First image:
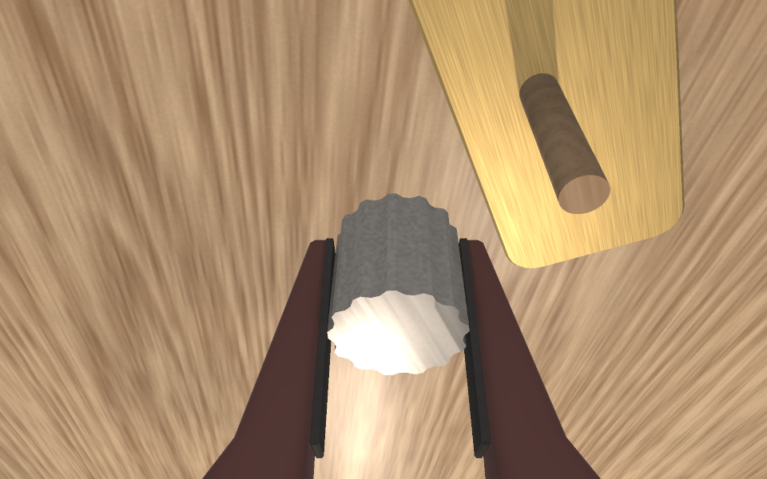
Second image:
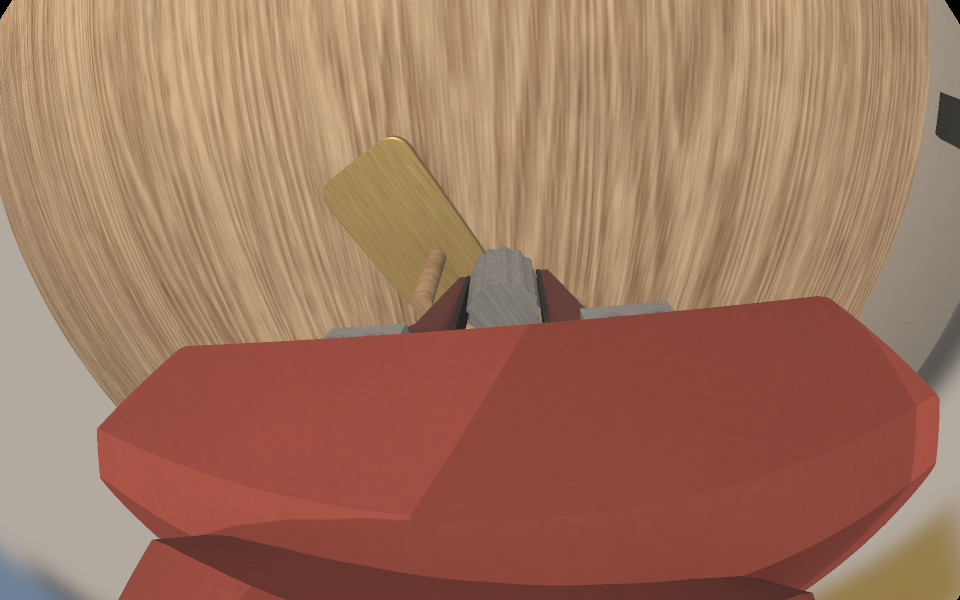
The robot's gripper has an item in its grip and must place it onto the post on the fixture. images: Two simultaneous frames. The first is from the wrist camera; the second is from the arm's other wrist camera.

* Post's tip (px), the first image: [584, 195]
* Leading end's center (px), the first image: [397, 239]
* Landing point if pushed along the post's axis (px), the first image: [397, 236]
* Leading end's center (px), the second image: [503, 274]
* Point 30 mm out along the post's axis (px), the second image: [401, 365]
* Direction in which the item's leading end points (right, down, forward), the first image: [0.01, -0.69, 0.72]
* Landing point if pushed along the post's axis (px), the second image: [503, 273]
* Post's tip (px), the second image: [421, 304]
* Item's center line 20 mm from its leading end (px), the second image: [503, 312]
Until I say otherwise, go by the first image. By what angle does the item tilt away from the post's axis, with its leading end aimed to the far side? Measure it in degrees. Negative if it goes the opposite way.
+0.3
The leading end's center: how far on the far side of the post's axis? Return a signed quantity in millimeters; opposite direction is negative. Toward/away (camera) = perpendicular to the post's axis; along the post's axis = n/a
0
